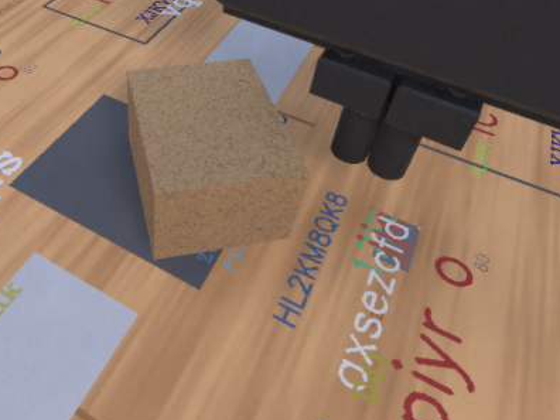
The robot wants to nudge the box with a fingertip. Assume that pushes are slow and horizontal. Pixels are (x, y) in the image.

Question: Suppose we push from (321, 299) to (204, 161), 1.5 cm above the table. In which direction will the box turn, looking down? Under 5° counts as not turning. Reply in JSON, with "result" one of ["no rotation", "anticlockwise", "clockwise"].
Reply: {"result": "no rotation"}
